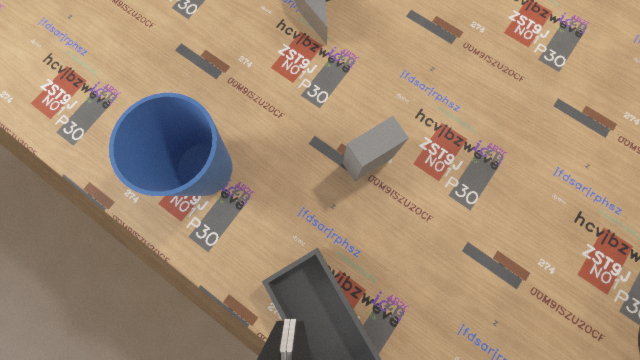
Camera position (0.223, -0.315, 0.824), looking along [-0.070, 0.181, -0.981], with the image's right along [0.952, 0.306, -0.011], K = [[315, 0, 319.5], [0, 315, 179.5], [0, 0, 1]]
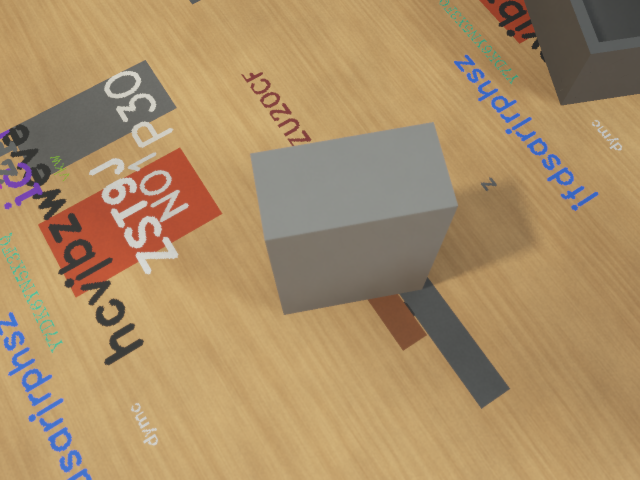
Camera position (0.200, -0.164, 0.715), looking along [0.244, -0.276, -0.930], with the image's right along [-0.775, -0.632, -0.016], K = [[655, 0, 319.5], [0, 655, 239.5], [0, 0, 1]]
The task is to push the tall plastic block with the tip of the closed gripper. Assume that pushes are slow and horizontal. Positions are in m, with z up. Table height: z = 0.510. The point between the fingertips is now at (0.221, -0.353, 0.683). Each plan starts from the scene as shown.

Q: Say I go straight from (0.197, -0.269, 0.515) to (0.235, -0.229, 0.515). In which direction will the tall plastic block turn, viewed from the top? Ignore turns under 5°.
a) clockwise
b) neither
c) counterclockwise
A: b

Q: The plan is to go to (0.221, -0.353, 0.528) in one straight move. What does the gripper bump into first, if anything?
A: Nothing

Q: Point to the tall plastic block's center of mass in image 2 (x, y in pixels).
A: (348, 231)

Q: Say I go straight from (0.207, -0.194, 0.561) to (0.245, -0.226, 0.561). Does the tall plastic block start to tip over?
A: Yes

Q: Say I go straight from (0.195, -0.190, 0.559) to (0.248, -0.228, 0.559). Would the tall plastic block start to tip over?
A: Yes

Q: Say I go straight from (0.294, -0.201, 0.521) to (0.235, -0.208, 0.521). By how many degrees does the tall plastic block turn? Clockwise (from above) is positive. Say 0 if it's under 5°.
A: -32

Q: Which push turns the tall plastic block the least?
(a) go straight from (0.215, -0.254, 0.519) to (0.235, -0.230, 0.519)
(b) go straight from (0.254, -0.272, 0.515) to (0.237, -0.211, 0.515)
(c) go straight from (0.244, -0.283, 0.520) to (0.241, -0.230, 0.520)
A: (a)

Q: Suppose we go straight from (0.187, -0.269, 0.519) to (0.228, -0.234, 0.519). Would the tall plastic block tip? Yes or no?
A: No
